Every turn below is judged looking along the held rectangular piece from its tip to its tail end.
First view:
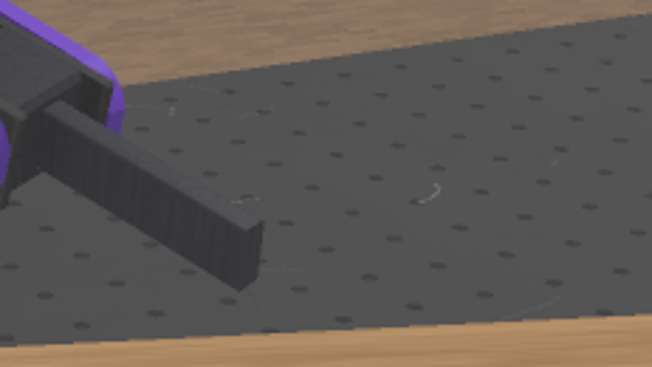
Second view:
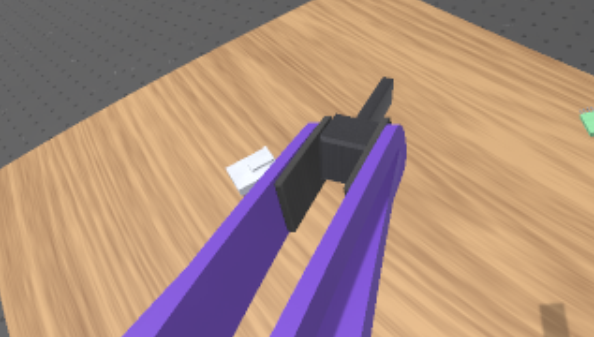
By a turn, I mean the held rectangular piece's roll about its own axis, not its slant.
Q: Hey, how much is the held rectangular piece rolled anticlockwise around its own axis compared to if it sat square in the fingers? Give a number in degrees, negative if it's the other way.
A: 12
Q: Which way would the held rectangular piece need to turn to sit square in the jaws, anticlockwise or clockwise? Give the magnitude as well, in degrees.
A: 12 degrees clockwise
